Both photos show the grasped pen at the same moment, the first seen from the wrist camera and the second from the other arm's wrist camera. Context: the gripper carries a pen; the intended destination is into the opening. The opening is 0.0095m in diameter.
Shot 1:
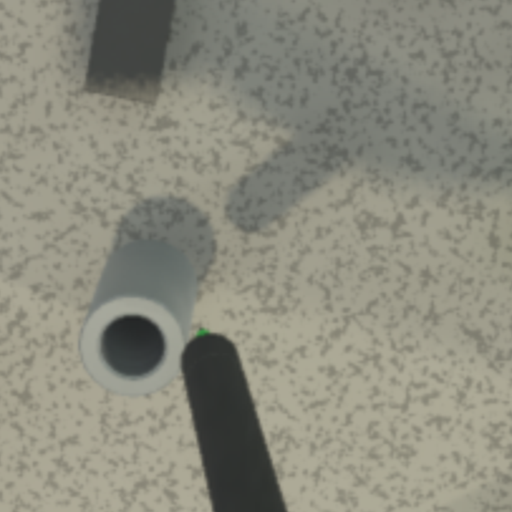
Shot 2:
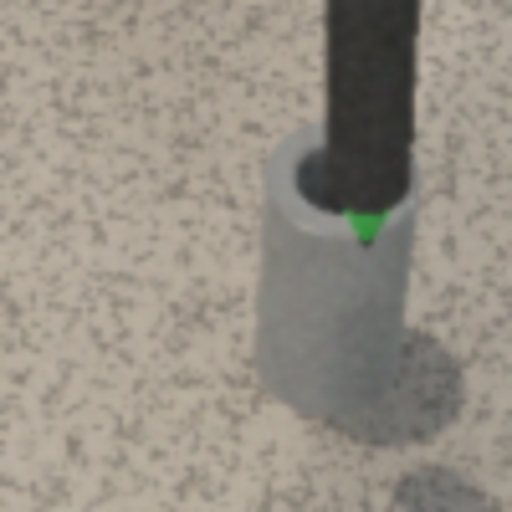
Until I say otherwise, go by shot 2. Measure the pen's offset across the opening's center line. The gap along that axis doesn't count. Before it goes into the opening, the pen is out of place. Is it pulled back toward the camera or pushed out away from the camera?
Pulled back
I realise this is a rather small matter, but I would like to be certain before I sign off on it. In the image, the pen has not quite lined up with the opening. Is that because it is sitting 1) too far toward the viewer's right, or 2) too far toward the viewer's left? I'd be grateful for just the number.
1
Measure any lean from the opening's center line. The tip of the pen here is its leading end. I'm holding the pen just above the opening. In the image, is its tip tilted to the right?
Yes
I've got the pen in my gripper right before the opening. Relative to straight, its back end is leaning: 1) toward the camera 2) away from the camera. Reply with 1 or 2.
1
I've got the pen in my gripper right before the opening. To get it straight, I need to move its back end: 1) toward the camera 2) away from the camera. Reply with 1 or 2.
2
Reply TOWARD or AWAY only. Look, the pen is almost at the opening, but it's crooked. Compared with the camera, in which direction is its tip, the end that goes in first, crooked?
AWAY
